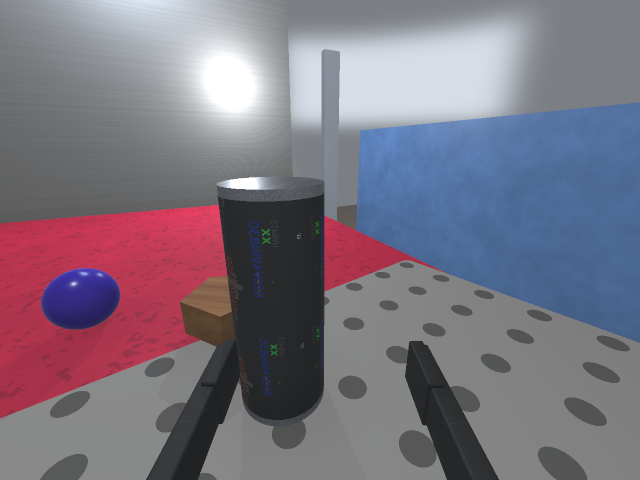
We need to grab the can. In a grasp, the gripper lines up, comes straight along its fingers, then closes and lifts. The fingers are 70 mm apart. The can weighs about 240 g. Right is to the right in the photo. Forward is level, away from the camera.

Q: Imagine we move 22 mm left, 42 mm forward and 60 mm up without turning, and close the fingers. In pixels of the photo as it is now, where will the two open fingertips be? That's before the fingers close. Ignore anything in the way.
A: (206, 197) and (348, 197)

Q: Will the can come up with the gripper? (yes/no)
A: yes

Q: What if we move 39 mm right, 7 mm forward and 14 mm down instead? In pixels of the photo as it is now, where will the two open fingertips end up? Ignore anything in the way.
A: (330, 371) and (483, 372)

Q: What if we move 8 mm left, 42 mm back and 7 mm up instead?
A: (160, 454) and (428, 456)

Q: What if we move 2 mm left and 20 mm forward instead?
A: (246, 328) and (390, 328)

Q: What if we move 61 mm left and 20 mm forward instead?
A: (124, 328) and (268, 329)

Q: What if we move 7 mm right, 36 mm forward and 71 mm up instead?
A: (259, 174) and (412, 174)

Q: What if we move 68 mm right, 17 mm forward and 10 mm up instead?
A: (394, 313) and (546, 314)
